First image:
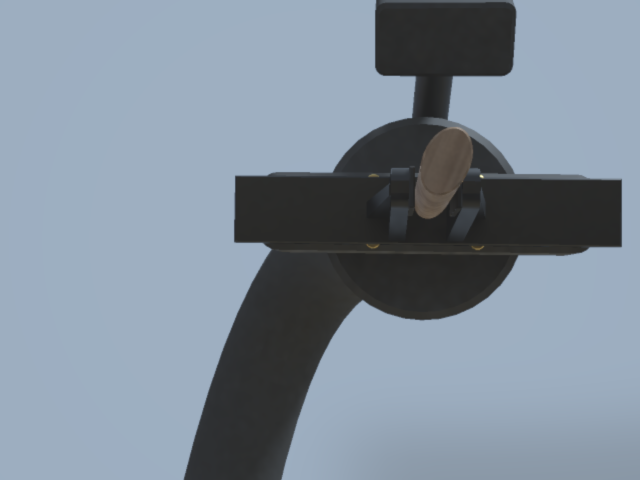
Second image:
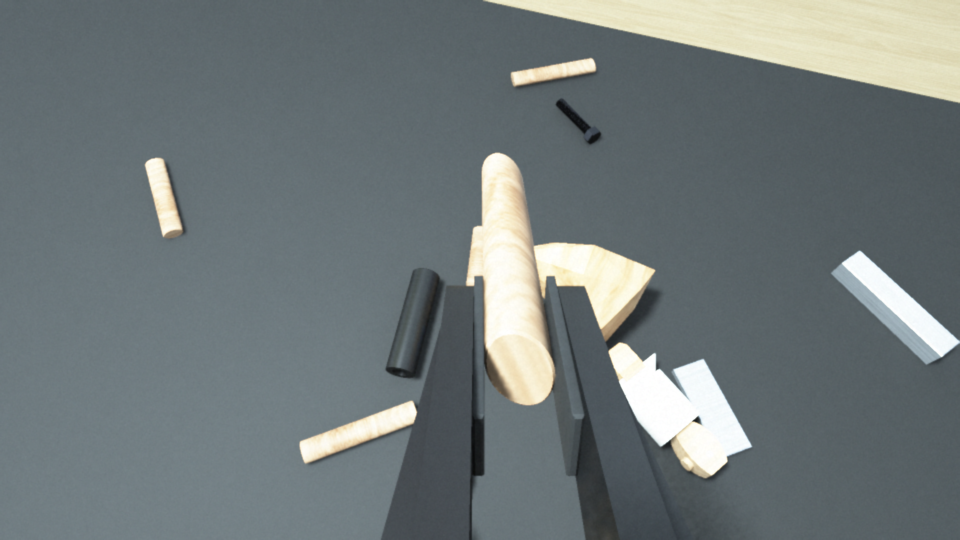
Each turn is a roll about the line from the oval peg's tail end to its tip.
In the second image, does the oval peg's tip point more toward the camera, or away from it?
Away
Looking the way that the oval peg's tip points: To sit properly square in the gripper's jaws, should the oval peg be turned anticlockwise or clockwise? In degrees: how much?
22° clockwise
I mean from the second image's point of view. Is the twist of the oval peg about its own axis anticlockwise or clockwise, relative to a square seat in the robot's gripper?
Anticlockwise
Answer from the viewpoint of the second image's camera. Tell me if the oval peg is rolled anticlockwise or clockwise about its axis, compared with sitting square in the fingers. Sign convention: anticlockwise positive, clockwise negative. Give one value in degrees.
22
